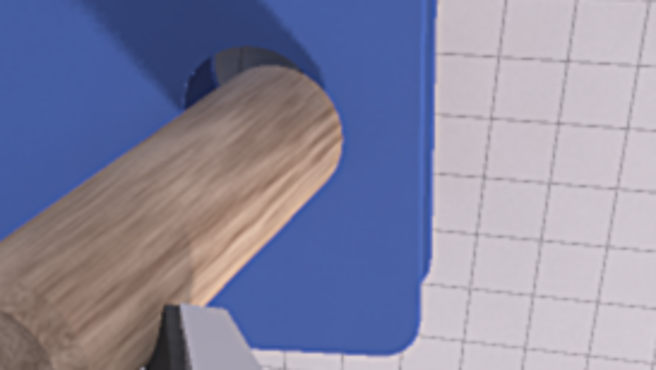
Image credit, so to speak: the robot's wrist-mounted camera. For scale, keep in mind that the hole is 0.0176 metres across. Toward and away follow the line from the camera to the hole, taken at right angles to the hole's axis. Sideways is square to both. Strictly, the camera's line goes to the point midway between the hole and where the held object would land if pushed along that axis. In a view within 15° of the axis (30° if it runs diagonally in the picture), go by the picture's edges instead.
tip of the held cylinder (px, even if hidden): (278, 130)
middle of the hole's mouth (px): (248, 113)
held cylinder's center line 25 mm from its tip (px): (204, 193)
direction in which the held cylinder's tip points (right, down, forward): [0.47, -0.38, 0.80]
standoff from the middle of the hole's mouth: 1 mm
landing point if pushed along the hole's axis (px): (280, 126)
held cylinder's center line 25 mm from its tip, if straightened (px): (241, 207)
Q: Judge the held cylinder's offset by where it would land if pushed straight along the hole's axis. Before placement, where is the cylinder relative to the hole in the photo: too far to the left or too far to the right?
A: It's too far to the right.
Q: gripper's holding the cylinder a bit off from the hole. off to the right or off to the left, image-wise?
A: to the right
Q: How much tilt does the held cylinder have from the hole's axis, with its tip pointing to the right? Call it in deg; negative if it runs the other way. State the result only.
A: 10
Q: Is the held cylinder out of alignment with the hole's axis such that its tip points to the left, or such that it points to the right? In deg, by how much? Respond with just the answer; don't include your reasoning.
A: 10° right
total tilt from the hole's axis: 10°
